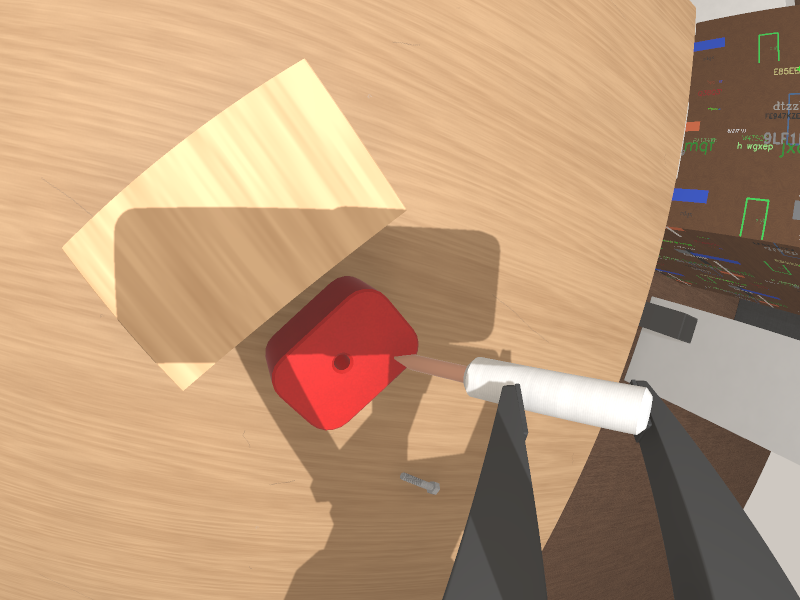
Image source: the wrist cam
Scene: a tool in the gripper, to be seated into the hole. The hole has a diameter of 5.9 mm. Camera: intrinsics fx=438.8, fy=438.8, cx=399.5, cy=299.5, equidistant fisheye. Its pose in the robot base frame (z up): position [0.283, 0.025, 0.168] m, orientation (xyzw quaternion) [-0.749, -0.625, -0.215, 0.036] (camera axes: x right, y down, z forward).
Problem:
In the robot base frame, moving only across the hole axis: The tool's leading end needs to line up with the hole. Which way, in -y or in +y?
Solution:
-y
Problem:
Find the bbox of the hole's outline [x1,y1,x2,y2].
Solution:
[334, 355, 350, 371]
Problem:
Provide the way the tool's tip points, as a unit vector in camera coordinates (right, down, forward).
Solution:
[-0.77, -0.10, 0.63]
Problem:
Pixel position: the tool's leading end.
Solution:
(394, 357)
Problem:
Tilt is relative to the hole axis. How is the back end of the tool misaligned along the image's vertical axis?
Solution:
Tilted up
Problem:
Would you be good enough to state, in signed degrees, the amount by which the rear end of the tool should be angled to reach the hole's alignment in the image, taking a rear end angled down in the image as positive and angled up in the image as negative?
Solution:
+3°
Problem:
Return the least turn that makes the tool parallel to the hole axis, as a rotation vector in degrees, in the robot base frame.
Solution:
[29, -1, 0]
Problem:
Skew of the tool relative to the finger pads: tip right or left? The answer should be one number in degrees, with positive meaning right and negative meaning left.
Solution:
-53
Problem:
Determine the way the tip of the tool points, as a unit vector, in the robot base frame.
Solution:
[-0.02, -0.48, -0.88]
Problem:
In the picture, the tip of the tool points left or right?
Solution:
left
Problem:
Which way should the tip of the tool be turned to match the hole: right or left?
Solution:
Right
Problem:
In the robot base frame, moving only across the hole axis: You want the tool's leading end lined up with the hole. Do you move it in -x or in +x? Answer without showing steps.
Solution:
-x
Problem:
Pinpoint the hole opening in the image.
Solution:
(342, 363)
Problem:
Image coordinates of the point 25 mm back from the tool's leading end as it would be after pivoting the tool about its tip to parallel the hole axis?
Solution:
(423, 384)
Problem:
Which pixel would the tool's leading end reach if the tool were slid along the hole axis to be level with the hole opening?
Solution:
(393, 356)
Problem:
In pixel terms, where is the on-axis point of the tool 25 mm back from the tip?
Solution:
(452, 371)
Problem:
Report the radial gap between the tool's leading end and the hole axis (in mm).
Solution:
18.9
